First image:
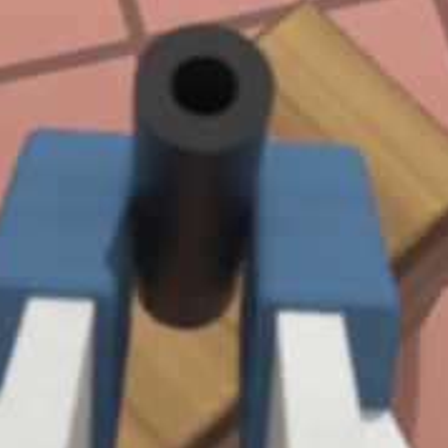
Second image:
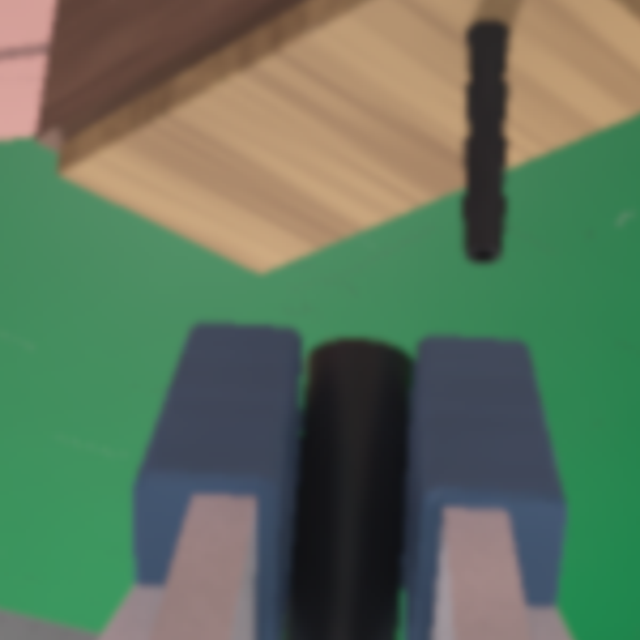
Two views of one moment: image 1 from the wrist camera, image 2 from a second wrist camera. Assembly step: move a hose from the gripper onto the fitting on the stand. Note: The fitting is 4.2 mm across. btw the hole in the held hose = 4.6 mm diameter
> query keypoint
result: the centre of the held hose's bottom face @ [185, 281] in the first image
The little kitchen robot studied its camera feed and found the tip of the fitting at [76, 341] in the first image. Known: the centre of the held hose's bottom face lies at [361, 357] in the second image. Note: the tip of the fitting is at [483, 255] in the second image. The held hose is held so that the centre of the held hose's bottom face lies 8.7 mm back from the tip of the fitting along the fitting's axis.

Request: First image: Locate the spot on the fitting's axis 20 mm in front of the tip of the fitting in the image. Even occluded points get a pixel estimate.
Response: [63, 274]
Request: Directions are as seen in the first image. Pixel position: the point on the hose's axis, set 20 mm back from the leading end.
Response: [193, 196]
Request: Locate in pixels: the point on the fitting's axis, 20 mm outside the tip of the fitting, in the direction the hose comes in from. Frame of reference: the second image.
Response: [478, 472]
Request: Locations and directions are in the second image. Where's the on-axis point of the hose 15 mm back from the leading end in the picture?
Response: [349, 522]
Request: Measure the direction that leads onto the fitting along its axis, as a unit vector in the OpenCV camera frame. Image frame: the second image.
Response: [0.04, -0.93, 0.36]
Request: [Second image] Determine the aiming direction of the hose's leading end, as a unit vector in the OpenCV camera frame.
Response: [0.06, -0.94, 0.35]
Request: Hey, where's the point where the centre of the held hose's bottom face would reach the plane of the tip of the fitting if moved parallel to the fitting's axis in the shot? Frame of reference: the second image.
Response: [365, 268]
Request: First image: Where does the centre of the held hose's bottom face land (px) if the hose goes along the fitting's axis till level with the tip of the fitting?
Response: [183, 310]
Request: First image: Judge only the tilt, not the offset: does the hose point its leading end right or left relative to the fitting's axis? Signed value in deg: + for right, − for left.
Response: -1
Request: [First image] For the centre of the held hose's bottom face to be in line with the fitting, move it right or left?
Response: left
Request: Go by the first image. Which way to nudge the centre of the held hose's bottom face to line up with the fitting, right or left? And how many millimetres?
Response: 10.5 mm left
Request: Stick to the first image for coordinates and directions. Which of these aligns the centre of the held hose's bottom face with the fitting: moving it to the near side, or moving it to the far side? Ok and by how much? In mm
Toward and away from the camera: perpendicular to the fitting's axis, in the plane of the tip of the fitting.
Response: 2.4 mm to the near side
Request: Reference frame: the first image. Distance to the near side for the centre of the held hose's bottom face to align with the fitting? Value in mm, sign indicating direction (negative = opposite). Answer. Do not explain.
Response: 2.4
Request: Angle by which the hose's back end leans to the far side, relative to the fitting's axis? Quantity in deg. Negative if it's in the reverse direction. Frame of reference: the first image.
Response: 1
